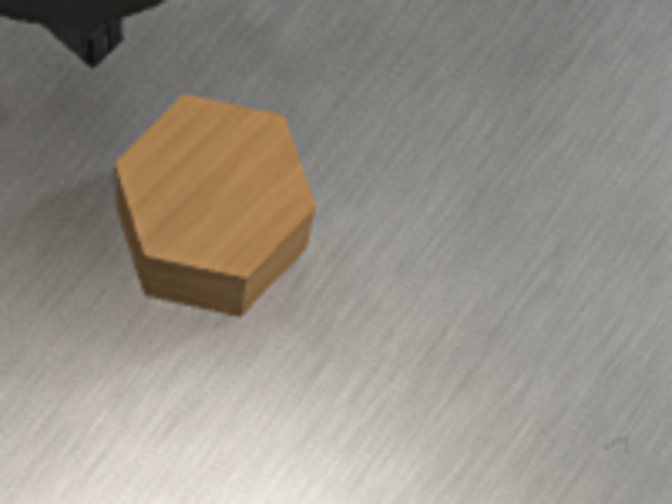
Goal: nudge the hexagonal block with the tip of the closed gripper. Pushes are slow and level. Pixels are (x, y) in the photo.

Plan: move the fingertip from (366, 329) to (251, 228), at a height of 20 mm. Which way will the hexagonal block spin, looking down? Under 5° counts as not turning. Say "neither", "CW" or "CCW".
neither
